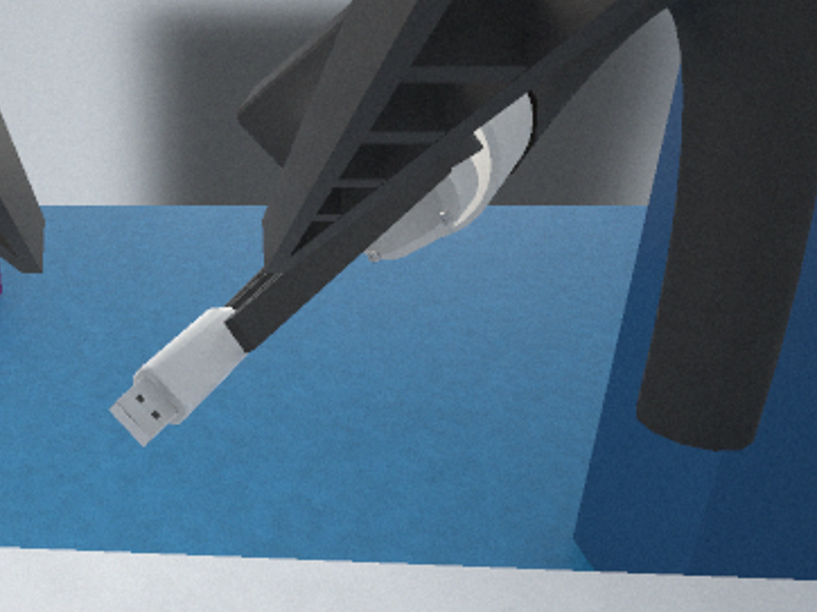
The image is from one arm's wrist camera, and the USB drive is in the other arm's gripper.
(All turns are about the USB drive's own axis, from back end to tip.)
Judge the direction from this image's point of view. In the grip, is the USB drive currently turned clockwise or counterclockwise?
Counterclockwise
